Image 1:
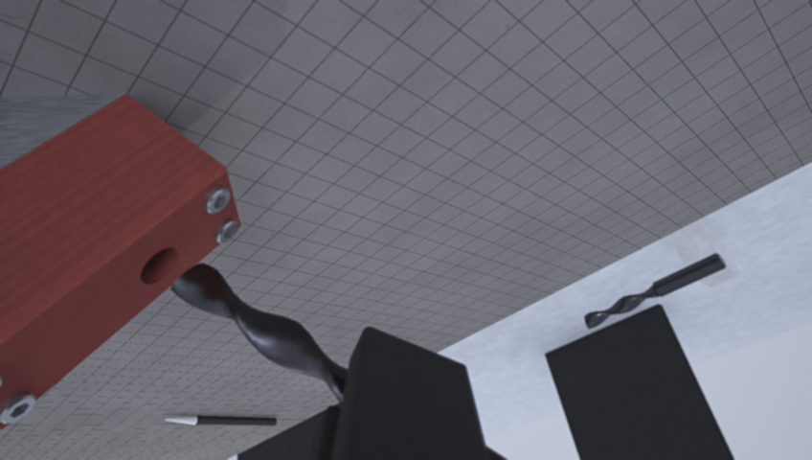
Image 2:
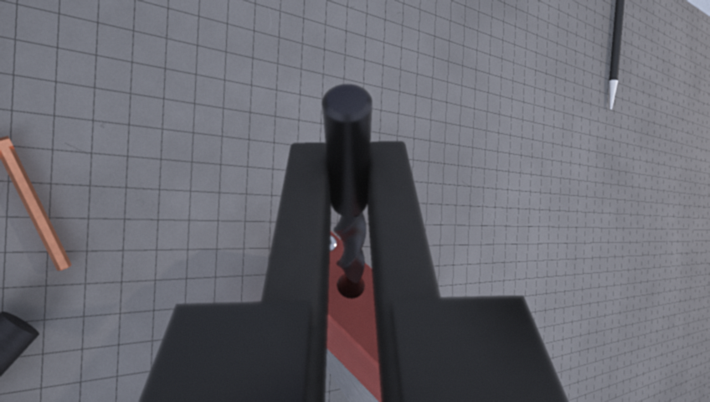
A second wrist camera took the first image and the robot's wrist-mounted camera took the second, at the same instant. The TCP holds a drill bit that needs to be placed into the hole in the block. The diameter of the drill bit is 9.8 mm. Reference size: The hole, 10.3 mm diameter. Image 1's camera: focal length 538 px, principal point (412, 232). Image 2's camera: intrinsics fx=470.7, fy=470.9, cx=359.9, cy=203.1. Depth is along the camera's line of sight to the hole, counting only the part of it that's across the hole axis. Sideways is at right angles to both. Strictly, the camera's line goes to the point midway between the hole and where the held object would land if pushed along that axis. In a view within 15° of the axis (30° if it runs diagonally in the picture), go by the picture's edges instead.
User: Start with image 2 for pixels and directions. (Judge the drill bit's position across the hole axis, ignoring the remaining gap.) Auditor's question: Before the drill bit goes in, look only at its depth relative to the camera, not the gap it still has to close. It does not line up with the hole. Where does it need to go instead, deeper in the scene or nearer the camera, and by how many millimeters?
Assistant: Nearer the camera, 2 mm
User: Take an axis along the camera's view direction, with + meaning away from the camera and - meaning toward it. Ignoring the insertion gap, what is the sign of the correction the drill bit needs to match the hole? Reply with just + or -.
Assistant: -
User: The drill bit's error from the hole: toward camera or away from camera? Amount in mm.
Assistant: Away from camera, 2 mm.
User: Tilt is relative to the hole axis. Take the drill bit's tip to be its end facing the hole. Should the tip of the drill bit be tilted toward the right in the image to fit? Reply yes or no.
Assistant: no
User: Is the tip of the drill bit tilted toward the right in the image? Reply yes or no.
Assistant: yes
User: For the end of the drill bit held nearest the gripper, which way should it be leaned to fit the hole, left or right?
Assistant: right
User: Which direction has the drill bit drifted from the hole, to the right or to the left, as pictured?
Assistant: It has drifted to the left.
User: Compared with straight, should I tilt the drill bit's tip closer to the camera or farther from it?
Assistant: Closer to the camera.
